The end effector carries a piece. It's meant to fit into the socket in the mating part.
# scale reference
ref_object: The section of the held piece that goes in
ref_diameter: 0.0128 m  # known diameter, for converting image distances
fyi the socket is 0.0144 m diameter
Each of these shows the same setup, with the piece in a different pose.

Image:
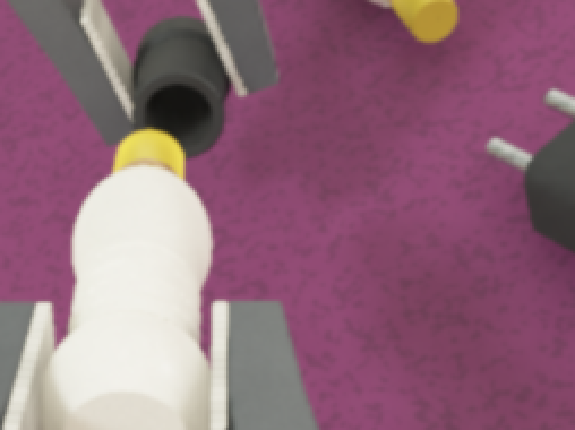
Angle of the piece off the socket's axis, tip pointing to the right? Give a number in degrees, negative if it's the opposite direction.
-1
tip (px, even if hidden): (150, 161)

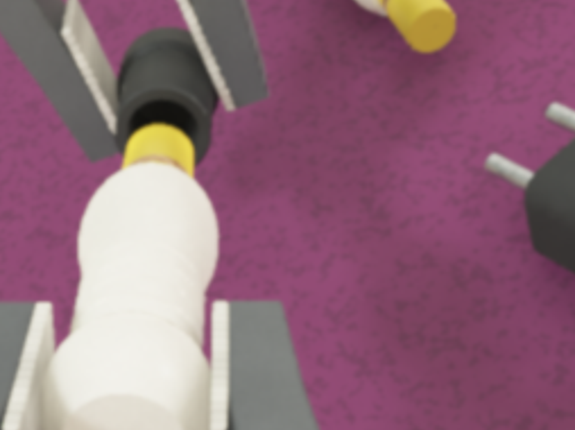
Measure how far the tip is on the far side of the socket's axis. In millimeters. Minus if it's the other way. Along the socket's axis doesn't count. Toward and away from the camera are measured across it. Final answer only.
0.0
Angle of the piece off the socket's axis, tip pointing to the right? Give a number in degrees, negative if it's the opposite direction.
0
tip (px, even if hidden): (160, 155)

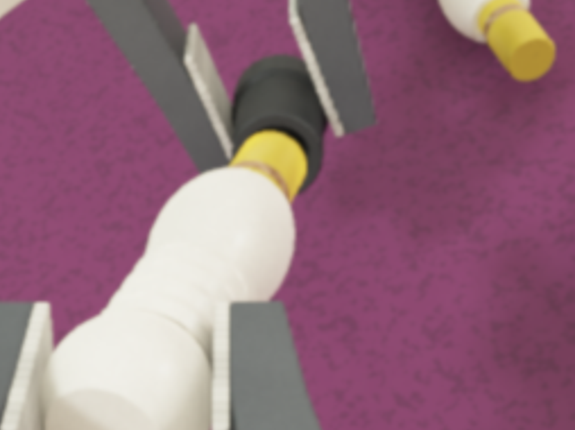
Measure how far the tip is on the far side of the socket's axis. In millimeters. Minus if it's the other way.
-9.2
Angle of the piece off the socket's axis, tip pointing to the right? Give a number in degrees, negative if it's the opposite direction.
+12
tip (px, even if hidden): (273, 163)

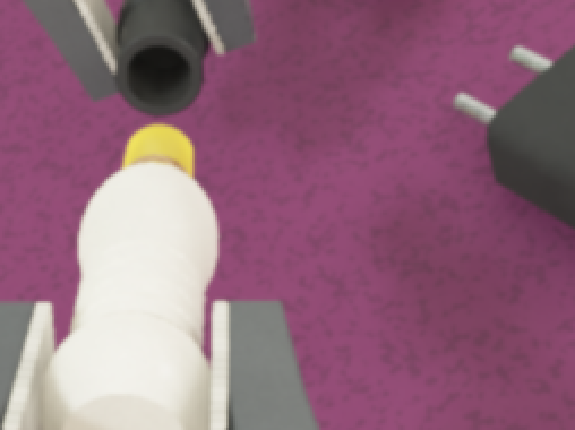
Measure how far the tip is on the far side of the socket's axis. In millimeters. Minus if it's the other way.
-1.4
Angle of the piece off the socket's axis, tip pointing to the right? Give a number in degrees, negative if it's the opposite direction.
+1
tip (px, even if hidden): (160, 155)

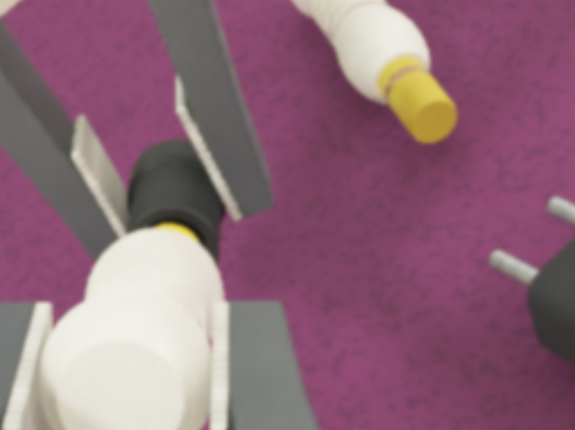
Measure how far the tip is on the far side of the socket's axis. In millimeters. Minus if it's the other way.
-3.1
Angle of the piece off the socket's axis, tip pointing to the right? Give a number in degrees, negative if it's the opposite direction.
+3
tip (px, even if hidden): (169, 256)

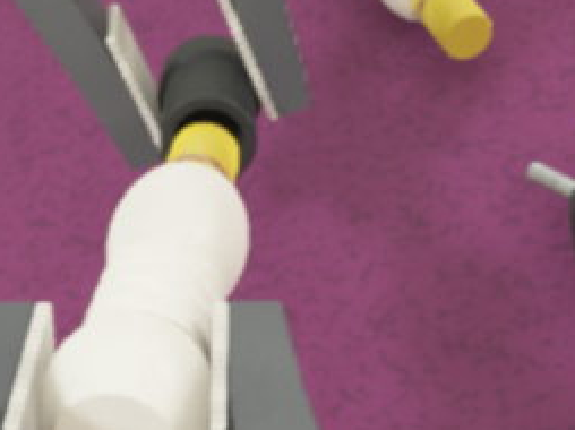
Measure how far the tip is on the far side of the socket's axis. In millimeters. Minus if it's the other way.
-1.9
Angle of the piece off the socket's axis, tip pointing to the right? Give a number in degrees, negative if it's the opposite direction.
+6
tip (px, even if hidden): (205, 154)

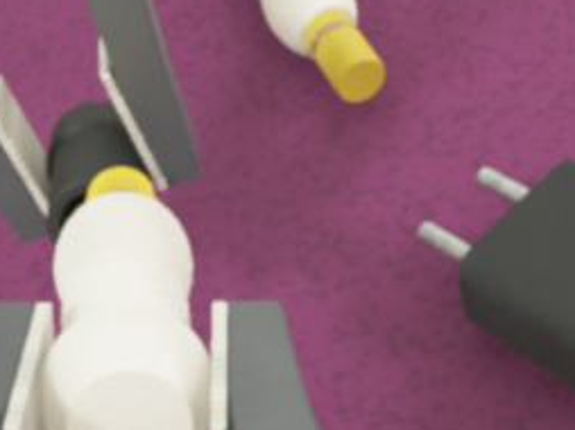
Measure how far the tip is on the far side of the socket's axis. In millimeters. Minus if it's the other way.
-6.6
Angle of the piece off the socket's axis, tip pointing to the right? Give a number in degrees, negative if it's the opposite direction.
-1
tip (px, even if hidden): (121, 198)

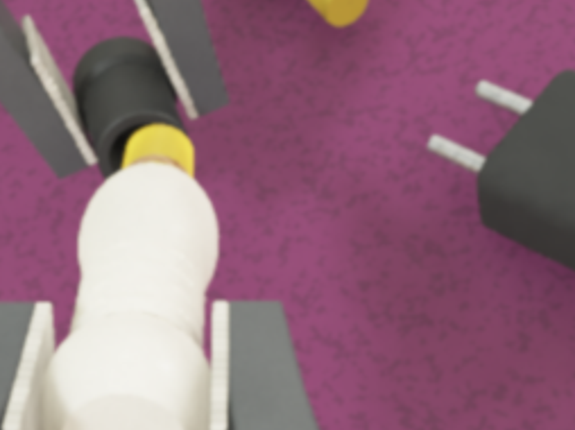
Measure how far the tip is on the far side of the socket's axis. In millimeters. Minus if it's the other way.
-7.8
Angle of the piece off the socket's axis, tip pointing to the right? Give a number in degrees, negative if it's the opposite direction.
+10
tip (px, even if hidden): (160, 155)
